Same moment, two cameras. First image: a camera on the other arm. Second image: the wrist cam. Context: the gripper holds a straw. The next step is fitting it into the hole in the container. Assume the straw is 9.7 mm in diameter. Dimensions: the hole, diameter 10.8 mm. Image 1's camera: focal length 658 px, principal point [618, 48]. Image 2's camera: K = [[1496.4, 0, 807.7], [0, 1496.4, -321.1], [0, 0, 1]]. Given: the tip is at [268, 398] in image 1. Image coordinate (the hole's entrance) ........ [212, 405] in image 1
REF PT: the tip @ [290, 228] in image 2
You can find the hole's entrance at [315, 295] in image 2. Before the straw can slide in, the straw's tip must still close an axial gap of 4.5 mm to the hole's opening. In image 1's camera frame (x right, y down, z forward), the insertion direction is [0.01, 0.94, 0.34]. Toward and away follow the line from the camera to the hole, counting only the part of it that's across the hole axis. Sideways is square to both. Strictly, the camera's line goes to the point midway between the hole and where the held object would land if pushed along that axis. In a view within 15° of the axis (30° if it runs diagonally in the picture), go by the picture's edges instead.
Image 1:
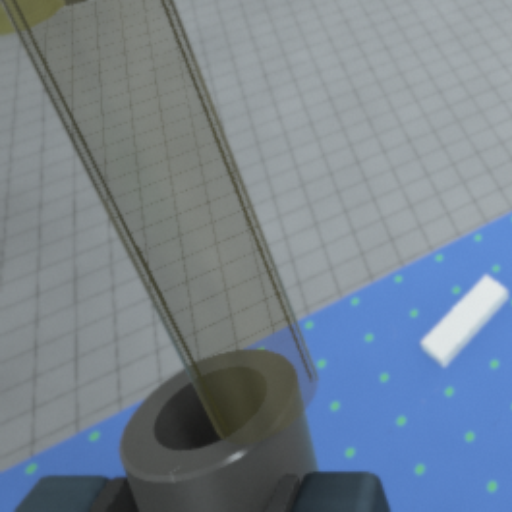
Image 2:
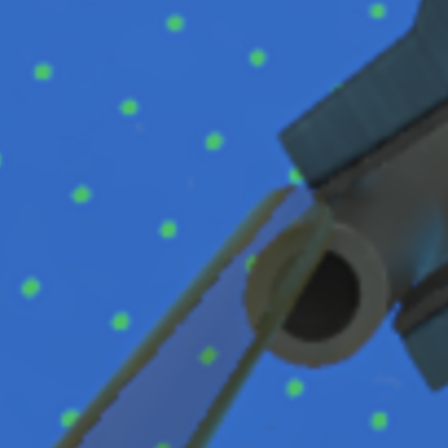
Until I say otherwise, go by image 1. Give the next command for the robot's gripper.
Swing the straw's tail end 6 degrees right, pivoting on its tip. Shift the straw 4.8 mm left and 7.7 mm farther from the camera. Then slide it straight in.

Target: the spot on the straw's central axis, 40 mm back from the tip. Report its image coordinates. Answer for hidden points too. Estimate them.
[112, 44]

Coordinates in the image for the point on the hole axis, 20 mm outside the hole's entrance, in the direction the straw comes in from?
[168, 253]

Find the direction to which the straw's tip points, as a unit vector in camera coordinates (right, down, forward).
[0.08, 0.91, 0.41]

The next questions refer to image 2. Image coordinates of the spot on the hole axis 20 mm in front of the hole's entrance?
[260, 353]

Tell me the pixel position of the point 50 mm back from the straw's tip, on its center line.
[169, 396]

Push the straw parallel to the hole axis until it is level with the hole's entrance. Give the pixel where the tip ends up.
[301, 218]

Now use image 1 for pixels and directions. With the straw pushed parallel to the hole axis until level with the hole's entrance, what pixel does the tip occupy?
[276, 430]
